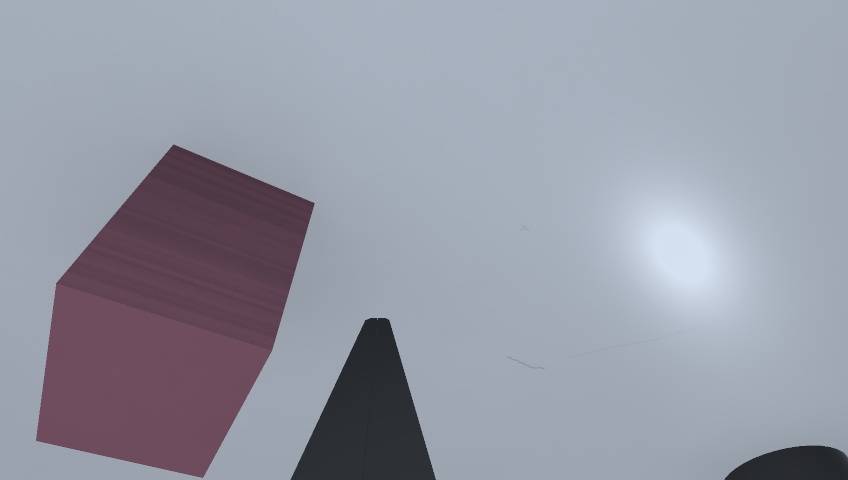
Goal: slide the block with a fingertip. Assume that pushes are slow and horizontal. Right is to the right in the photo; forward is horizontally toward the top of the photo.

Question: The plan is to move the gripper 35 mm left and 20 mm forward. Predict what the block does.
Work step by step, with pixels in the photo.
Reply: The push goes from (378, 329) to (222, 270).
In the photo, it goes mostly left.
The center of mass is at (188, 310). Projected to the push's height, it's at (200, 285).
The push's line passes above the center of mass.
Pushing left, above the center of mass, turns it counterclockwise.
Answer: It slides, and turns counterclockwise by about 30° (seen from above).

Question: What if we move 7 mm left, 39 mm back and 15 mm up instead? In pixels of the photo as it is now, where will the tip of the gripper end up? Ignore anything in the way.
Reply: (359, 466)

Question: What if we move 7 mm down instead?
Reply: (380, 309)
